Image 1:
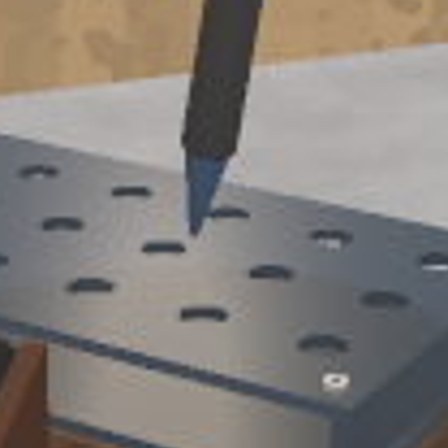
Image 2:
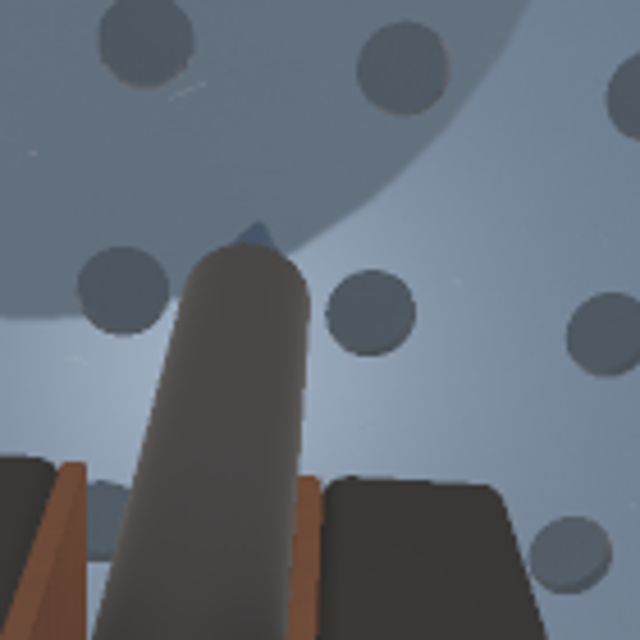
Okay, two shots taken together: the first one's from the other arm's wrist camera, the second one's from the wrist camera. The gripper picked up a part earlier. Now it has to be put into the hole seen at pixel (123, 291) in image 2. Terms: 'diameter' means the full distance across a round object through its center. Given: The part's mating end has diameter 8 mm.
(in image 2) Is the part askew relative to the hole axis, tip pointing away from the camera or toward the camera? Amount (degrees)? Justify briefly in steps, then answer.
If it were straight, the part would be seen about 15° from end-on
It's seen about 21° from end-on
Its back end leans 21 - 15 = 6° away from the camera, so its tip points toward the camera
=> Toward, 6°

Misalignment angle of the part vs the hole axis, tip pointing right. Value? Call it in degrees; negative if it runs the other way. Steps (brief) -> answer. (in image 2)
Tip at (258,230)
50 mm back along its center line: (207,537)
If it were straight, that would be at (302,452)
The difference has a component of 95.7 px left
At about 17.72 px/mm, that's 95.7 / 17.72 = 5.4 mm
Its back end leans asin(5.4 / 50) = 6° that way, so its tip points right
=> 6

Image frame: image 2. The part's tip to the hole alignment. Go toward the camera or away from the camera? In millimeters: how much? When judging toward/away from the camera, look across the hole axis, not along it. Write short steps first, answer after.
Image 2: tip at (258,230), hole at (123,291)
Image 1: tip at (193,235), hole at (271,273)
Let g be the gap along the axis, d the offset away from image 2's camera, and s the offset to the right in image 2
s ≈ 12.0 mm
In image 2 it looks -6.4 mm out along the axis: 0.29 g + 0.95 d - 0.14 s = -6.4
In image 1 it looks 6.3 mm out along the axis: 0.93 g + 0.34 d + 0.14 s = 6.3
Solving: g = 7.6 mm, d = -7.3 mm
=> Away, 7.3 mm
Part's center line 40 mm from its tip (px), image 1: (231,12)
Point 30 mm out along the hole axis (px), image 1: (276,112)
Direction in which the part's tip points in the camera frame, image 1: [-0.19, 0.96, 0.22]
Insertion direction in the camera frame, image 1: [-0.06, 0.96, 0.29]
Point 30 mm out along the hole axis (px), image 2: (110,408)
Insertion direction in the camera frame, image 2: [-0.10, -0.28, 0.96]
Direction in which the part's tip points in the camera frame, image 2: [0.01, -0.38, 0.93]
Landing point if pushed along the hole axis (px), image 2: (253,209)
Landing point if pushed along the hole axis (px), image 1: (192,276)
